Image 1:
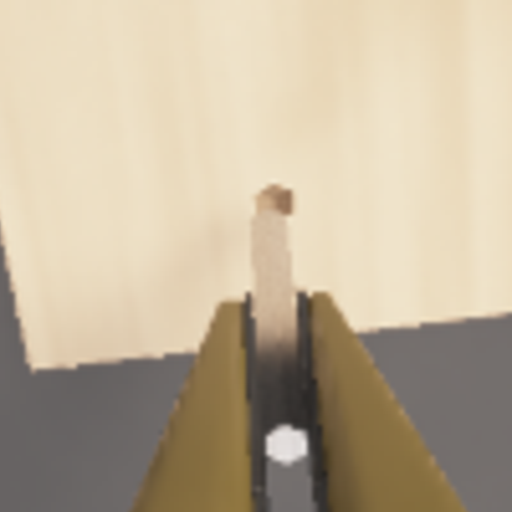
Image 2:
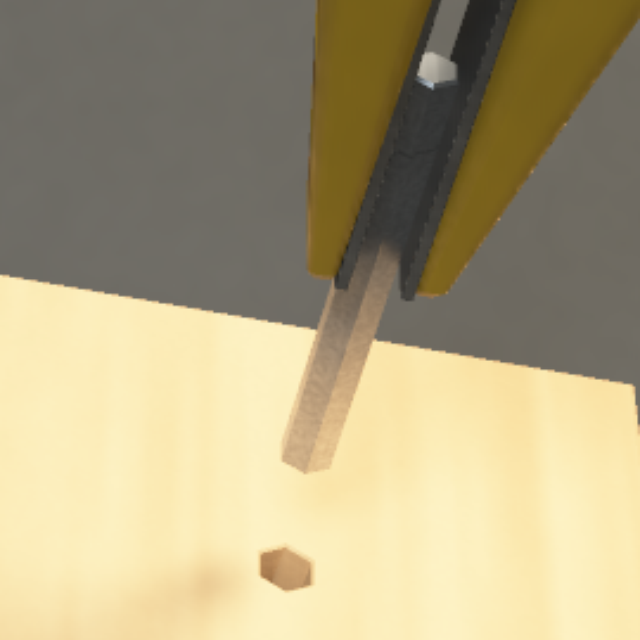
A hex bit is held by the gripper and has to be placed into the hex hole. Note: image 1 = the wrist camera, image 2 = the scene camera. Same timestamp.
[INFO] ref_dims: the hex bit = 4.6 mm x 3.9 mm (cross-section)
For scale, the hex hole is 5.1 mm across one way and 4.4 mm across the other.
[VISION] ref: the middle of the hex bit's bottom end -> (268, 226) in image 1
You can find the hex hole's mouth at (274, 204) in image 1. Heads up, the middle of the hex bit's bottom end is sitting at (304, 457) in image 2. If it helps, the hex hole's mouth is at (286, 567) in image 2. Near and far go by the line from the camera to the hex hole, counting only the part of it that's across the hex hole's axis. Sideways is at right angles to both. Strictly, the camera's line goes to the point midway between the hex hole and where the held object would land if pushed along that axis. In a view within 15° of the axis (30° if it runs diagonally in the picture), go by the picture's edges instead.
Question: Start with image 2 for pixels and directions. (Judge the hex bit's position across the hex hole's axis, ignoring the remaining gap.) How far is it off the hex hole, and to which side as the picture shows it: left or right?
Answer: 1.9 mm to the left
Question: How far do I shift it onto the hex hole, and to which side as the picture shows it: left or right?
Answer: 1.9 mm to the right
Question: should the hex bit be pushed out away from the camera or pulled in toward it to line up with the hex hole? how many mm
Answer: pulled in toward the camera, 2.8 mm
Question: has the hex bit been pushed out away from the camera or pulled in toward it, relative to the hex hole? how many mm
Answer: pushed out away from the camera, 2.8 mm
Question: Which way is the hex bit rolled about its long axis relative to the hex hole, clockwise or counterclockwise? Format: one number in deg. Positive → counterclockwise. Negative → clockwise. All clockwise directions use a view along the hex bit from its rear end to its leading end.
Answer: -2
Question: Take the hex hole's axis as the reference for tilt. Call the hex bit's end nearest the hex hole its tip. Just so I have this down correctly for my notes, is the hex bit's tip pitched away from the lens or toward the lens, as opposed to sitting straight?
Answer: Toward
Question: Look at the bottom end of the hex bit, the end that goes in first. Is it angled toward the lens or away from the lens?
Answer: toward
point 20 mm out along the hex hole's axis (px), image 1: (290, 304)
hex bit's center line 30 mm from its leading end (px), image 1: (281, 385)
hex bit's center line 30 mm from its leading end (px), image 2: (400, 165)
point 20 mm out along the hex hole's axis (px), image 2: (354, 399)
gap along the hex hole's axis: 9.7 mm
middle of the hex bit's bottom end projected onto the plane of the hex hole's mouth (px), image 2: (273, 537)
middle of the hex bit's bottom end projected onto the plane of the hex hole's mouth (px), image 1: (262, 180)
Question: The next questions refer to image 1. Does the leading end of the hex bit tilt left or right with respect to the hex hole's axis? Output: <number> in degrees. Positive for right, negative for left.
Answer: +2
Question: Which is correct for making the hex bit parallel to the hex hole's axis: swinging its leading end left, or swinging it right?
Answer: left
